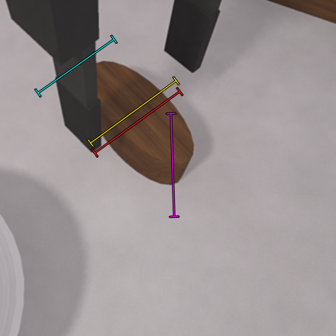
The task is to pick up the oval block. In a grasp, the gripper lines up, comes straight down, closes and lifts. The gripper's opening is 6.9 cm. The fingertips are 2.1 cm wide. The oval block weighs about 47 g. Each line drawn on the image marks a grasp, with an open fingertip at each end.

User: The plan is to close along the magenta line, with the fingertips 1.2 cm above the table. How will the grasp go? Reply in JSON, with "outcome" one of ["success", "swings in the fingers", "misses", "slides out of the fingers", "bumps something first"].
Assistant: {"outcome": "bumps something first"}
